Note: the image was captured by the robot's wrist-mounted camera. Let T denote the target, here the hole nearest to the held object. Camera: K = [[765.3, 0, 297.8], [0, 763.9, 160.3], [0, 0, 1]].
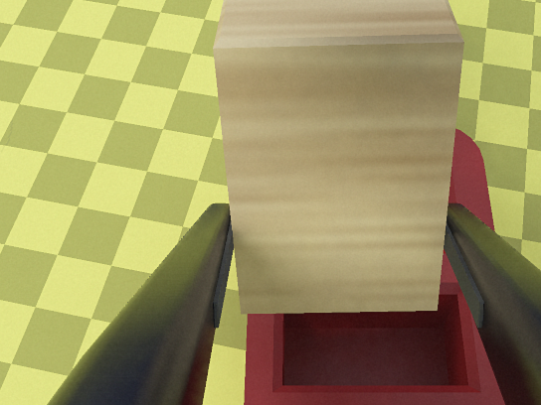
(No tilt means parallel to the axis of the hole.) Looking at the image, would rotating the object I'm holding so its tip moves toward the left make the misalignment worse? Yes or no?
No

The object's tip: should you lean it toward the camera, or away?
away

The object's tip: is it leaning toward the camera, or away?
toward

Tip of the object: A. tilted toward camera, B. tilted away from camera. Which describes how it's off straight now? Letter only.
A

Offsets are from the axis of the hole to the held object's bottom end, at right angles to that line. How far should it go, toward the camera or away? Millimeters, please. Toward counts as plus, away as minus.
+3.2 mm

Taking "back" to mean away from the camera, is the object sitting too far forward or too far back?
too far back

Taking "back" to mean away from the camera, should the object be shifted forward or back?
forward

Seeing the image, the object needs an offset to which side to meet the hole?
The right
